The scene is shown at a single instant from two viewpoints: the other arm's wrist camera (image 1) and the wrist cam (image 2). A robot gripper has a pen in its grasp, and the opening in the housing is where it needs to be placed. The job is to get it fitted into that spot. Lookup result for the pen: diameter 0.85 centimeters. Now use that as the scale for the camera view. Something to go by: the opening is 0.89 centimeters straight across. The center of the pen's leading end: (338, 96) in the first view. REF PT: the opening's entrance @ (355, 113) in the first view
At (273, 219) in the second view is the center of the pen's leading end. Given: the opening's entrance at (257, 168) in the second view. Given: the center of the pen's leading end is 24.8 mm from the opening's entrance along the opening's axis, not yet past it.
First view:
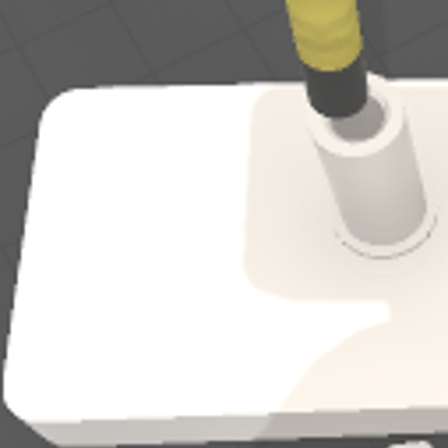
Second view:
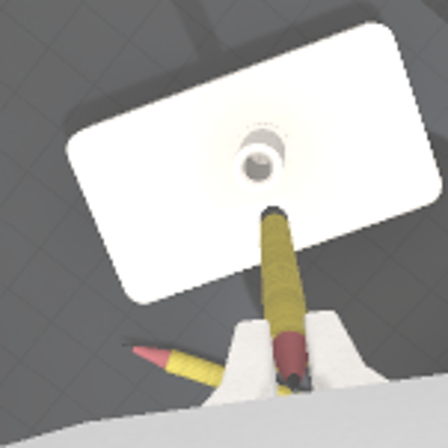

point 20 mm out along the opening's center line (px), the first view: (335, 44)
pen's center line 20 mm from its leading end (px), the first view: (323, 12)
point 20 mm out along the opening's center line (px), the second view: (254, 180)
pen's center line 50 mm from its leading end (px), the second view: (278, 261)
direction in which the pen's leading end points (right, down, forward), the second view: [-0.06, -0.21, 0.98]
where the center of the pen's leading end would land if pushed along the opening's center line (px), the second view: (276, 201)
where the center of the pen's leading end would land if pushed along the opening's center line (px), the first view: (364, 179)
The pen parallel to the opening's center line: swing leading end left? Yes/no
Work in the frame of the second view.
no
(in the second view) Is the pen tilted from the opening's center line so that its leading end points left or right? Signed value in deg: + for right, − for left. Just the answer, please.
-4
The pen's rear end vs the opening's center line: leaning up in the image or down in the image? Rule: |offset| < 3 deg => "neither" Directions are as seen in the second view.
neither
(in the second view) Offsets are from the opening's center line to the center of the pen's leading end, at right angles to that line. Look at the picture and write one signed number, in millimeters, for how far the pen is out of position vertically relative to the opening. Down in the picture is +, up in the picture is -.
+10.7 mm
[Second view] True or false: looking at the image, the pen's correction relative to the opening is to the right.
False
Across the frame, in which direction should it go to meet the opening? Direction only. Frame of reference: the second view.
left
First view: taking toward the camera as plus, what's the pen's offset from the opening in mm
+12.0 mm
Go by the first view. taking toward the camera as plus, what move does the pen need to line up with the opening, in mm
-12.0 mm
